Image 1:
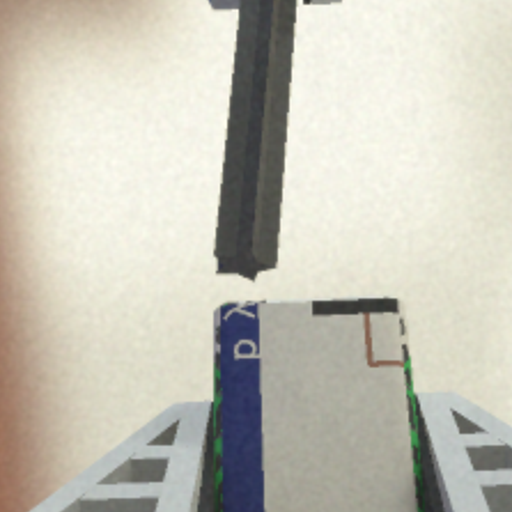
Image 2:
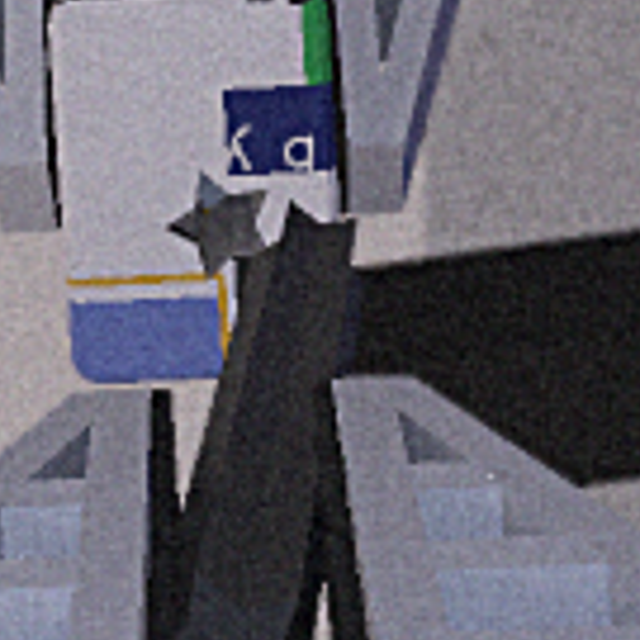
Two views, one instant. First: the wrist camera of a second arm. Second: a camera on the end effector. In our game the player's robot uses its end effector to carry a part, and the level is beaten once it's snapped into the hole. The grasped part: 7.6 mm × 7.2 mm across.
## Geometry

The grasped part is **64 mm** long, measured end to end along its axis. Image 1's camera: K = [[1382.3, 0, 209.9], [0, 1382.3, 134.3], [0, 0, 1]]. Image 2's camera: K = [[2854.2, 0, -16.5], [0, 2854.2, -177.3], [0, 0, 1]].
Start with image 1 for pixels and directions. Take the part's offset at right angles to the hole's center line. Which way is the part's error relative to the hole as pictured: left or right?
Left
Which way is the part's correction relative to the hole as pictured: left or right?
Right
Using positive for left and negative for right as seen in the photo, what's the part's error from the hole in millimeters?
+5.9 mm
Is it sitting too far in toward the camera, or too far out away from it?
Too far in toward the camera
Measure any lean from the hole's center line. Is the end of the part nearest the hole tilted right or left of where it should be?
left
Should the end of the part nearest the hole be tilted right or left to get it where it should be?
right
